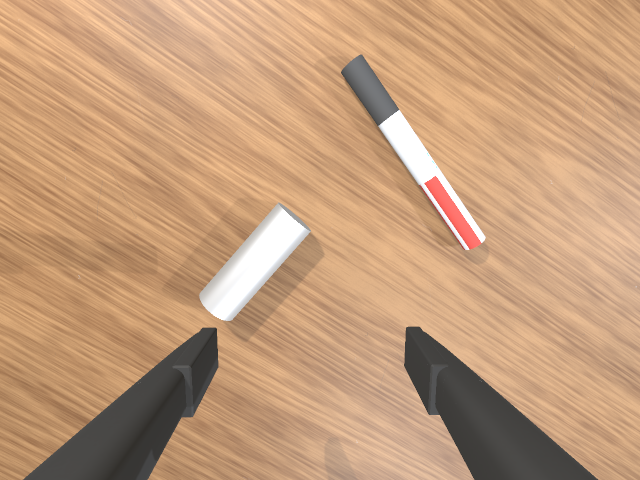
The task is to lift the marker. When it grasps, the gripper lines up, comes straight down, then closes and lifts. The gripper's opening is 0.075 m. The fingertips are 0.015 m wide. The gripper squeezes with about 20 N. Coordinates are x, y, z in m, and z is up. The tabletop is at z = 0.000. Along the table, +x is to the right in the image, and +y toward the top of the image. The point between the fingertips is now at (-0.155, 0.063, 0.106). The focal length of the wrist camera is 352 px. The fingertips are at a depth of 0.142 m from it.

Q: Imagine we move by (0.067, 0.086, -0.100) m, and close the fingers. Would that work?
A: Yes

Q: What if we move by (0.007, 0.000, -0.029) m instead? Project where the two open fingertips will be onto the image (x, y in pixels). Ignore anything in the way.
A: (249, 320) and (404, 320)

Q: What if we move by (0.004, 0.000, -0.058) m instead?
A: (253, 300) and (386, 300)

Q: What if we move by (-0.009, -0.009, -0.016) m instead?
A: (209, 350) and (375, 350)

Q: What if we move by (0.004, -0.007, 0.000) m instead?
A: (228, 363) and (413, 362)
